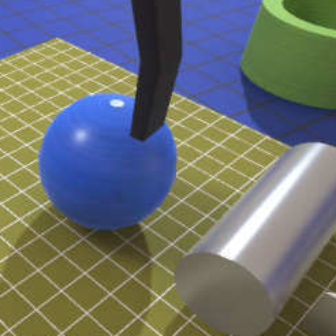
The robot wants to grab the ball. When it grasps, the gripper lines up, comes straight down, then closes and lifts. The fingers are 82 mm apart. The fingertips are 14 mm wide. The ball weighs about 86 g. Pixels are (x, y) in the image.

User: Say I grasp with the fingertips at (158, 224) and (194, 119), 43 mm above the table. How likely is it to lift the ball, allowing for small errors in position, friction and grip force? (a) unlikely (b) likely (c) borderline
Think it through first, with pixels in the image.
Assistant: Way in: clear.
The fingers overlap it by 10 mm from their tips.
They meet a corner or a slope.
That's too steep for friction to hold.
Answer: a
